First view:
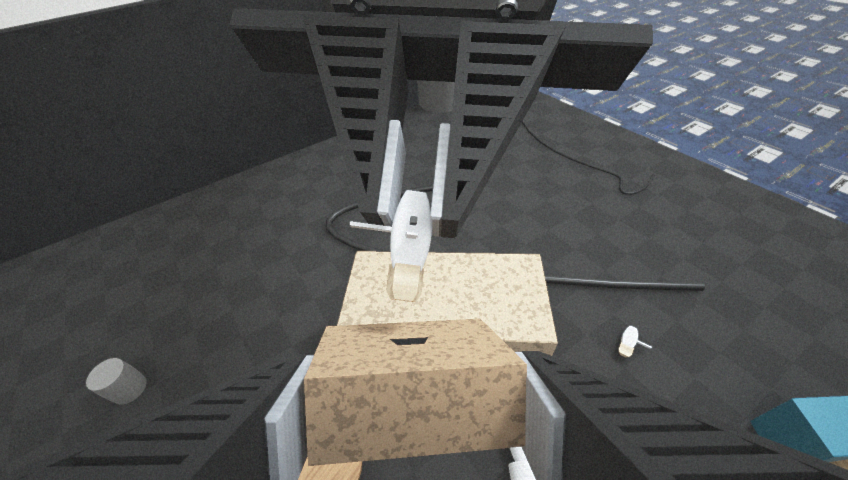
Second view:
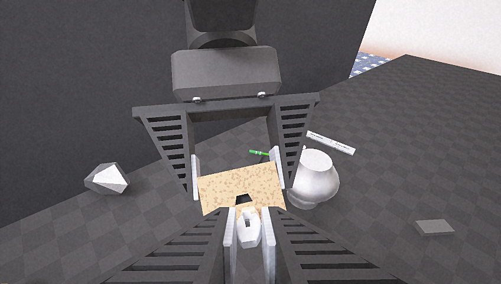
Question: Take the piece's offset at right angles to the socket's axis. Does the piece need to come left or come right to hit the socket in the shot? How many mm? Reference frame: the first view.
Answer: Right, 1 mm
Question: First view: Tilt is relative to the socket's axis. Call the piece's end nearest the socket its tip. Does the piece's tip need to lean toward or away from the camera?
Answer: It needs to lean away from the camera.
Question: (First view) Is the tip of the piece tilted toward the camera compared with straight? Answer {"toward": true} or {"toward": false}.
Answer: {"toward": true}
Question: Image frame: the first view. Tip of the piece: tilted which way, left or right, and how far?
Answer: 8° to the left
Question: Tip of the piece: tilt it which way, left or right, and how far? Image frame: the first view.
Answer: 8° to the right
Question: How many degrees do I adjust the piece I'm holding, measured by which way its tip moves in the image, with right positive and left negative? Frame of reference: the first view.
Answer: 8°
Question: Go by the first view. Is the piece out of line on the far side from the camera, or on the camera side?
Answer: On the far side from the camera, 4 mm.
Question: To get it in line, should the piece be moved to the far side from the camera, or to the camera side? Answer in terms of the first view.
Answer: To the camera side, 4 mm.
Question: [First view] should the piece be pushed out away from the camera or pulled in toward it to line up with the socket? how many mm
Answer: pulled in toward the camera, 4 mm
